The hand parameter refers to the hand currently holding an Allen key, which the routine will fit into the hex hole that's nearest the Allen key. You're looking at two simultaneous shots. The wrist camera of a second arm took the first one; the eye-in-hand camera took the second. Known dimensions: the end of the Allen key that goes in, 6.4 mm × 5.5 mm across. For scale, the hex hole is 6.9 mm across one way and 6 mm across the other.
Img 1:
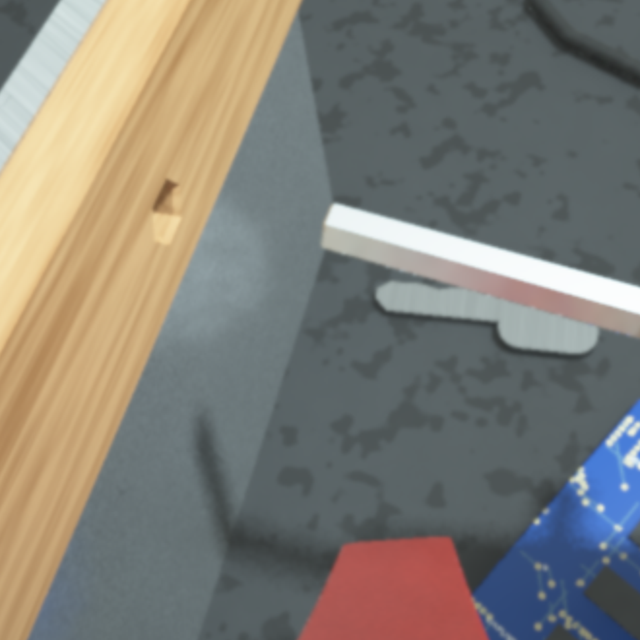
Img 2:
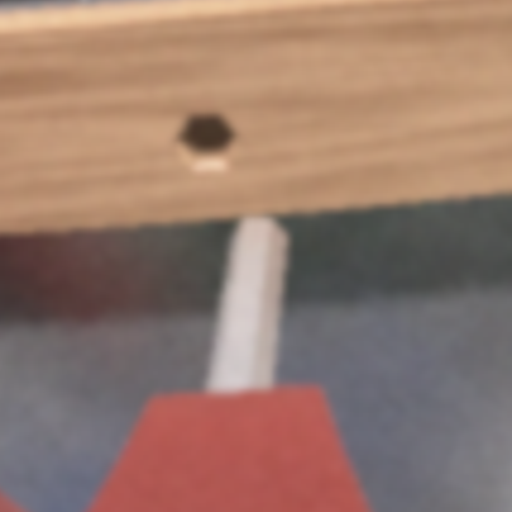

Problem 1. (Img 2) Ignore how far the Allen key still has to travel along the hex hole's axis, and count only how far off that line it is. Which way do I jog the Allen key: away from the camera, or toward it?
toward
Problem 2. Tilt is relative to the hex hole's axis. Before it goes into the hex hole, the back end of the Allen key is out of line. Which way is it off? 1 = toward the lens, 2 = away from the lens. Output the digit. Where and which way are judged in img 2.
2
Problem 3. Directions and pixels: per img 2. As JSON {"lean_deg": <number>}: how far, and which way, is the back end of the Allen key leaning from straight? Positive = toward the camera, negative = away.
{"lean_deg": -7.6}
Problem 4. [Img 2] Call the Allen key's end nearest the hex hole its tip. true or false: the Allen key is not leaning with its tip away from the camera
true
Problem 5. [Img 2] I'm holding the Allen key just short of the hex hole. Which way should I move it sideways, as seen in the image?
Left.
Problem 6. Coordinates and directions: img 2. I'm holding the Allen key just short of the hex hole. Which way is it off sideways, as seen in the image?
Right.
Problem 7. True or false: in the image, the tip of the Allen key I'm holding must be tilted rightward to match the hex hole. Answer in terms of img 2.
False
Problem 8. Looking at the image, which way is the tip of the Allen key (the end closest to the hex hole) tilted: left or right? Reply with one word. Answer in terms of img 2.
right
